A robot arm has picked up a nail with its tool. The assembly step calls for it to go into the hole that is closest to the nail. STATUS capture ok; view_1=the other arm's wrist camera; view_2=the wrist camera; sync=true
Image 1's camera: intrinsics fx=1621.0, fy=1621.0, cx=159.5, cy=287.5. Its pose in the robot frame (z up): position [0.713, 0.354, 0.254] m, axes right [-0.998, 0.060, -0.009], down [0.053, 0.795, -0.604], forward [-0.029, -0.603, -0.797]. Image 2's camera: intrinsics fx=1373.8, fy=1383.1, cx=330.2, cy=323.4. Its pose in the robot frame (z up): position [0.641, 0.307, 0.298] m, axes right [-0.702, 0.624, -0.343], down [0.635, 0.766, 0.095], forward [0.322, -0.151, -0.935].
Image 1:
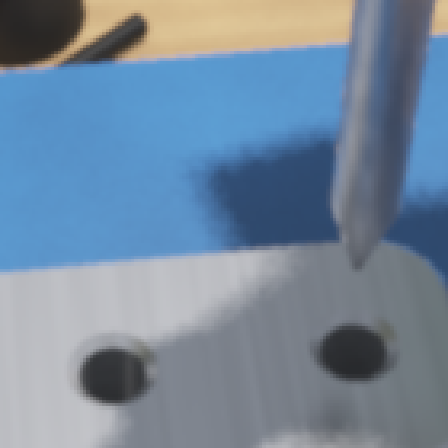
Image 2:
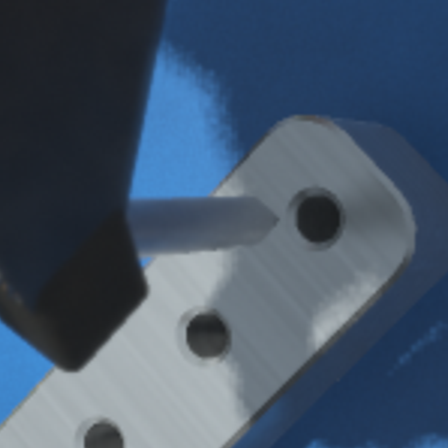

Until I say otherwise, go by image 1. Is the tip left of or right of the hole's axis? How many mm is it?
Left, 1 mm
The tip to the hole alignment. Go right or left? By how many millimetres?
Right, 1 mm
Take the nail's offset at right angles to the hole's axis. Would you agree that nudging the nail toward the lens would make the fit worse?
No
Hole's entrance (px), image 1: x=354, y=345
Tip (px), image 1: x=356, y=267
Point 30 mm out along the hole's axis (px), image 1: x=387, y=125
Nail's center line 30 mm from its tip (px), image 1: x=392, y=16
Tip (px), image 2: x=275, y=219
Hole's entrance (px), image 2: x=315, y=219
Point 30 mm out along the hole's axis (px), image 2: x=218, y=226
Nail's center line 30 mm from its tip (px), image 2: x=164, y=226
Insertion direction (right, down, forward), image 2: [0.34, -0.10, 0.93]
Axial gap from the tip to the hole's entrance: 11 mm
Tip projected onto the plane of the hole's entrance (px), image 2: x=307, y=217
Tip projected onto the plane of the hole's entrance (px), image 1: x=346, y=338
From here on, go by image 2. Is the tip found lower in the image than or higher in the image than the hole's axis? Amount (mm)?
0 mm
